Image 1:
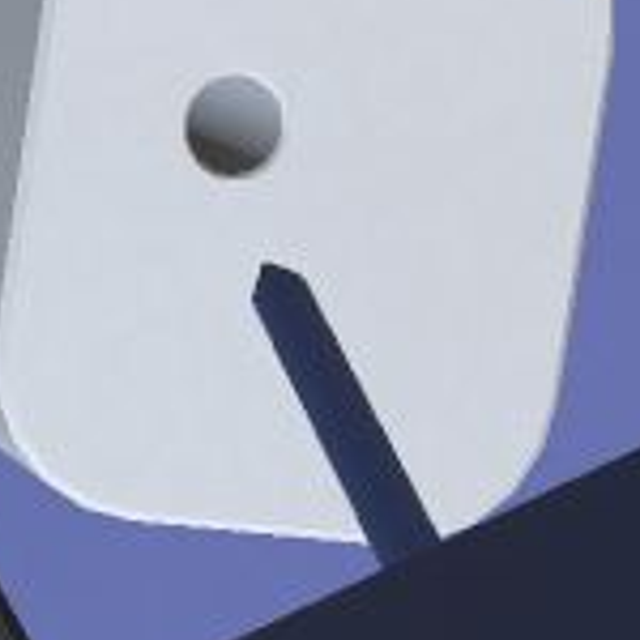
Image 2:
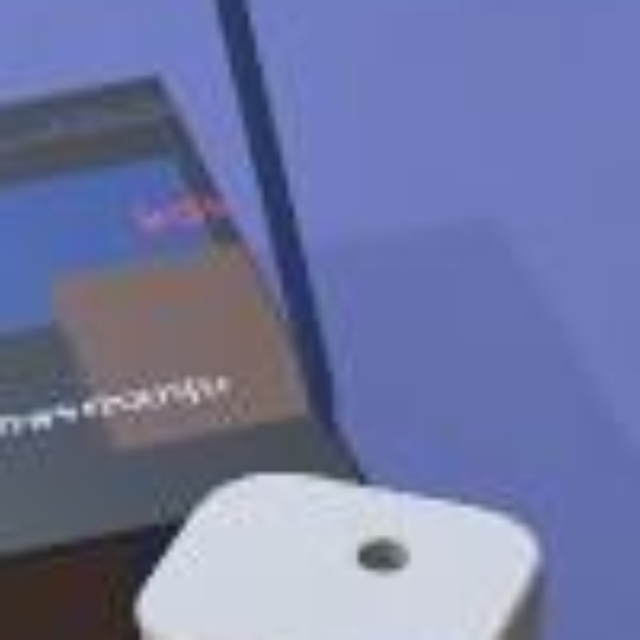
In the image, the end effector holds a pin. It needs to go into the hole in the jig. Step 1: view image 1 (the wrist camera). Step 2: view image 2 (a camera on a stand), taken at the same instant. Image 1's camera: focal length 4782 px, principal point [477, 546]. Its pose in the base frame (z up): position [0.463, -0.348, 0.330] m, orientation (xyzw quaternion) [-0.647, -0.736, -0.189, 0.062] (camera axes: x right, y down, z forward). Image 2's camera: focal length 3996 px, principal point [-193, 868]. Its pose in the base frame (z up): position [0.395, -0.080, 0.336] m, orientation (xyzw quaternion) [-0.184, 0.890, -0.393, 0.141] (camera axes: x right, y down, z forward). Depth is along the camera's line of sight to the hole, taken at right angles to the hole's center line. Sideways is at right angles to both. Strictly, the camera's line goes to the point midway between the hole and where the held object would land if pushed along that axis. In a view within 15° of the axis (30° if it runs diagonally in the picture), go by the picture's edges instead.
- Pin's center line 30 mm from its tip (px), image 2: [239, 42]
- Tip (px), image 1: [265, 265]
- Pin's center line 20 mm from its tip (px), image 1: [379, 490]
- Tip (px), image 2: [331, 439]
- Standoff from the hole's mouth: 8 mm

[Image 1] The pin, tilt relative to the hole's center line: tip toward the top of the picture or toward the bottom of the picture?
Up

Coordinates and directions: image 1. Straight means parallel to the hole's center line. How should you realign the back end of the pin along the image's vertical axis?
Tilt it up
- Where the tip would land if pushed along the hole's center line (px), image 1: [197, 232]

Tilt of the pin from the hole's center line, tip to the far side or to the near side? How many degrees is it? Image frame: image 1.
Far side, 1°
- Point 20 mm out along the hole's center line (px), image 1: [413, 196]
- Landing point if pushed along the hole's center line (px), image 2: [334, 537]
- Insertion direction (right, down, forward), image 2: [0.11, 0.75, 0.65]
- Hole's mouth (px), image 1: [236, 125]
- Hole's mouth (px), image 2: [383, 554]
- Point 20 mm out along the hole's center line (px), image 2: [380, 317]
